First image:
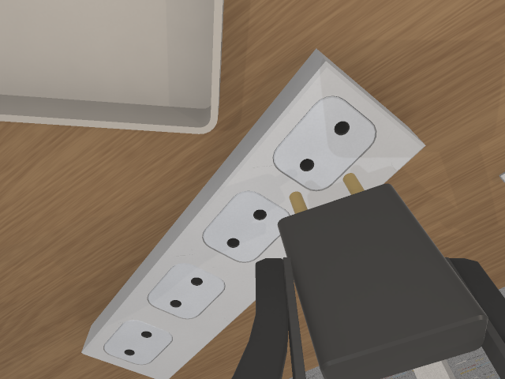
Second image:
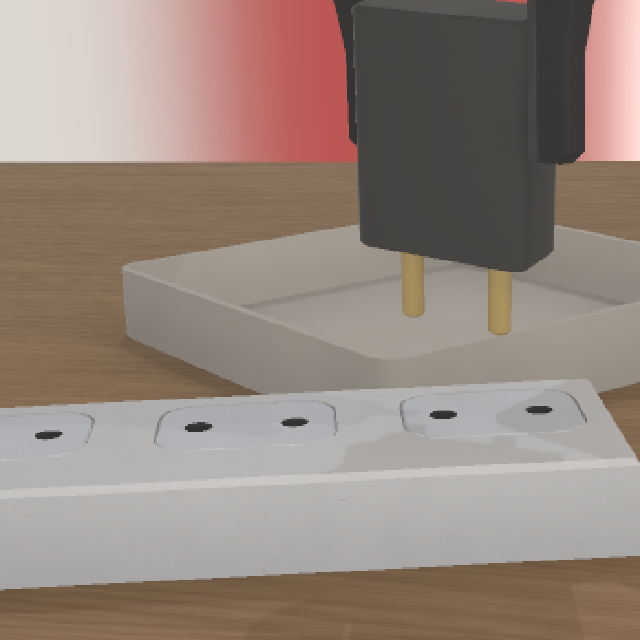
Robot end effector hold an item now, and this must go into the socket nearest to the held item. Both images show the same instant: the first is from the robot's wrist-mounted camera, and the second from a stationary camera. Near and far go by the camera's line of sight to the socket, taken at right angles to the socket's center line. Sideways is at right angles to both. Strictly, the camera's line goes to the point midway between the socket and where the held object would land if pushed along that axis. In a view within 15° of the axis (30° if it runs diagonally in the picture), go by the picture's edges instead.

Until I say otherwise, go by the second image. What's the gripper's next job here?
Tilt the item's tail end 8° away from the camera, pivoting on its tip. Turn it 35° counterclockwise, as seen from its tail end. Shift the item 7 mm right and 1 mm away from the camera. Then slide it straight in.
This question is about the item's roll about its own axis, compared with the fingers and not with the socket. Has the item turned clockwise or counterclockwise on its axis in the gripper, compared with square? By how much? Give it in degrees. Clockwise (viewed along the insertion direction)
17° counterclockwise
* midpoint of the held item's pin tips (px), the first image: (321, 186)
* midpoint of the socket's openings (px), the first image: (323, 147)
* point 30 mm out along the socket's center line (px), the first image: (343, 192)
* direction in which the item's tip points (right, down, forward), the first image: [-0.15, -0.61, 0.78]
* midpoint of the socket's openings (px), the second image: (491, 412)
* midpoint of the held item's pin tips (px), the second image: (456, 322)
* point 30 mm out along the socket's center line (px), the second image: (489, 263)
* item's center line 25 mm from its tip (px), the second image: (455, 198)
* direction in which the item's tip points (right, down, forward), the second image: [0.03, 0.89, 0.45]
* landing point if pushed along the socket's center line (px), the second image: (458, 414)
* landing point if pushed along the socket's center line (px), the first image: (312, 159)
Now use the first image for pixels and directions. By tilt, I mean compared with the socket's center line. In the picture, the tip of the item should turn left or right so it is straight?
right
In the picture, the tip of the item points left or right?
left
